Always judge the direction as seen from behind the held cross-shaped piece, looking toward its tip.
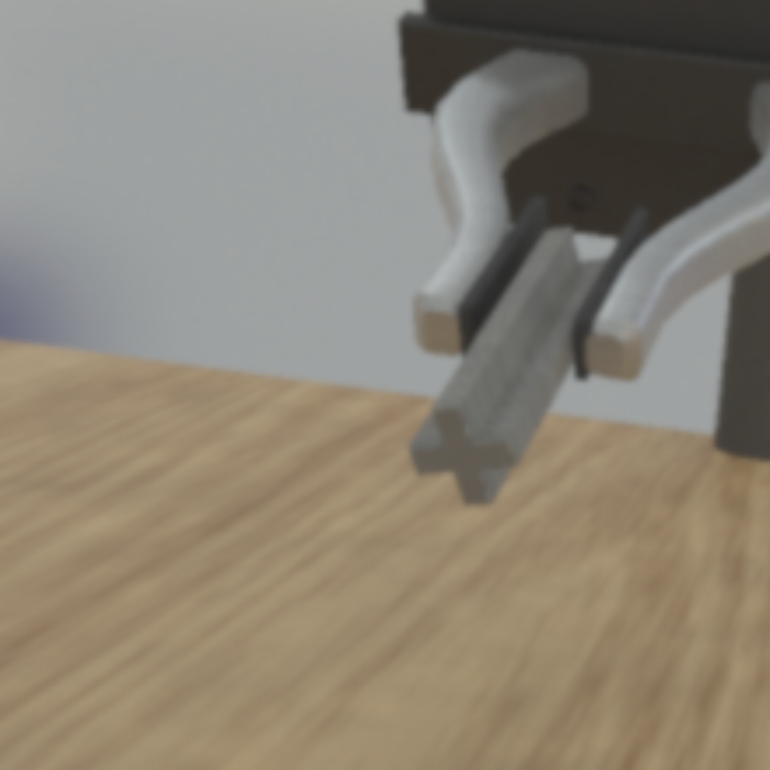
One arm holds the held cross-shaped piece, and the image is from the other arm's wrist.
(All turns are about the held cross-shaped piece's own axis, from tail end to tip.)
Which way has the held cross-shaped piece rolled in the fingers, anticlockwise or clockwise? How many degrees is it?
clockwise, 14°

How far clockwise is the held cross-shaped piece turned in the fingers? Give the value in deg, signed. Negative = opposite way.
14
